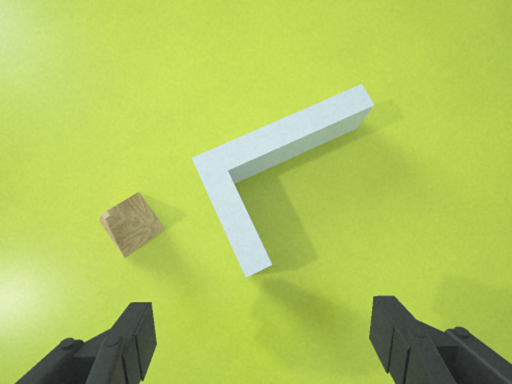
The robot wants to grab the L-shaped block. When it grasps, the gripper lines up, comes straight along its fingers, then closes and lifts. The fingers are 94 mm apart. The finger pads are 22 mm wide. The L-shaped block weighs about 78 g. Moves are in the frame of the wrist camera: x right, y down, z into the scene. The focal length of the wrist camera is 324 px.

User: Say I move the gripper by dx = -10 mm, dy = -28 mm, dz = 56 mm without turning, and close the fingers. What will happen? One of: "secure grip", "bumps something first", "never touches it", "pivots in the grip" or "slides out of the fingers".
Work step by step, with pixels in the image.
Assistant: Open fingertips: (166, 240) and (321, 236)
Their height above the table: 11 mm
Way in: clear.
The fingers overlap it by 30 mm from their tips.
Width at the pads: 27 mm
Once gripped, the pads press on it head-on.
Weight: about 78 g
Center of mass: (267, 169)
The pads can hold that.
Answer: secure grip

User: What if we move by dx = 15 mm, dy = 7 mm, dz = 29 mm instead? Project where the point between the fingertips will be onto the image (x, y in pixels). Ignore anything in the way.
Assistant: (290, 311)

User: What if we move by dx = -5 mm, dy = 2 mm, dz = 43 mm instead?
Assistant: (252, 294)

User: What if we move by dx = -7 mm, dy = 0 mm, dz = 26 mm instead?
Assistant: (249, 300)

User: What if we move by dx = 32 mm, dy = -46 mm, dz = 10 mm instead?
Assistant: (331, 213)
